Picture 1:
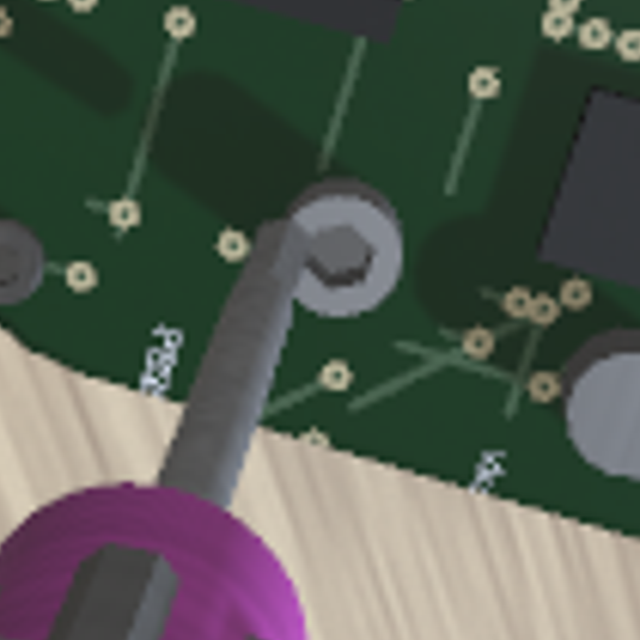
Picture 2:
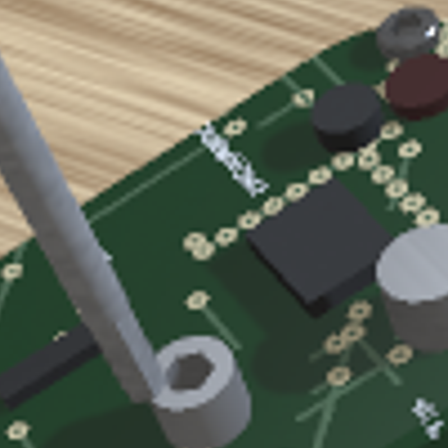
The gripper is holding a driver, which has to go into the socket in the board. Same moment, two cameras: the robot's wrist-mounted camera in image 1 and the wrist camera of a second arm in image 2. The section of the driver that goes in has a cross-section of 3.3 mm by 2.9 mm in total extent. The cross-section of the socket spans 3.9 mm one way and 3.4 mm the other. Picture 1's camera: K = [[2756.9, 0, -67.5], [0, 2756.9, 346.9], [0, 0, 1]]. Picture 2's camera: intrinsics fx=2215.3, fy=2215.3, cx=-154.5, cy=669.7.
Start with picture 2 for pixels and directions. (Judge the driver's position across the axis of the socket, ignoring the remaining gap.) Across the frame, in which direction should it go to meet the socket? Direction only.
right
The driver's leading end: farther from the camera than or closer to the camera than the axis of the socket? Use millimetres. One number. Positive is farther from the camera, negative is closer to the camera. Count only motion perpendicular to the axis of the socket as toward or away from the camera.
-1
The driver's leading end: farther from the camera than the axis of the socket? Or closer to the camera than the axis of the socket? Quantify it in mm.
Closer, 1 mm
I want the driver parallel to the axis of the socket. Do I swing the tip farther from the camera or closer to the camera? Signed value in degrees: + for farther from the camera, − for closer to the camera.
-7
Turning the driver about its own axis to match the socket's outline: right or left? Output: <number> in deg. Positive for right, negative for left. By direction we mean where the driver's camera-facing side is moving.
0
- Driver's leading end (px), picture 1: (283, 244)
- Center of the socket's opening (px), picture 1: (339, 256)
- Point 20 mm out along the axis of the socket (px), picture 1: (335, 349)
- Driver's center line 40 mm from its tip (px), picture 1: (171, 549)
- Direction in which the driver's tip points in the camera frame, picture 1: [0.23, -0.34, 0.91]
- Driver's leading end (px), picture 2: (145, 385)
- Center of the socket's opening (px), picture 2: (188, 372)
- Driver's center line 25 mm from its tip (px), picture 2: (31, 173)
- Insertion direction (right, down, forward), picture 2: [0.40, 0.53, 0.75]
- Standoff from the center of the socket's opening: 1 mm
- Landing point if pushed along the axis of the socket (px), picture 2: (150, 395)
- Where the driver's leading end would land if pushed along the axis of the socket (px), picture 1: (284, 240)
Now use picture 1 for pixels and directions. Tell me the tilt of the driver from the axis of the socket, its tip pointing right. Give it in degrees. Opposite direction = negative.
5
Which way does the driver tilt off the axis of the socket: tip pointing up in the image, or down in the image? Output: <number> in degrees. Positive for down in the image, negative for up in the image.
-6
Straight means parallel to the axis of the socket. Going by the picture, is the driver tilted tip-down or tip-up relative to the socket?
tip-up
